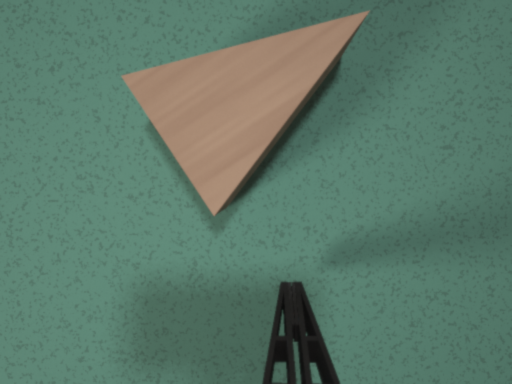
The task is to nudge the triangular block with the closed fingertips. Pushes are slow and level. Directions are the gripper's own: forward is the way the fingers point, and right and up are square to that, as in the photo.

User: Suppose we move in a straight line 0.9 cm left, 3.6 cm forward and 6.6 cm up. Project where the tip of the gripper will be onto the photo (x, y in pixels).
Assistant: (266, 73)

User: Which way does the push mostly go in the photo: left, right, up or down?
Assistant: up

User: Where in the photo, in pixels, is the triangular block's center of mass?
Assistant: (238, 113)

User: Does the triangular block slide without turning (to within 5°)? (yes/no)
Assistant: no
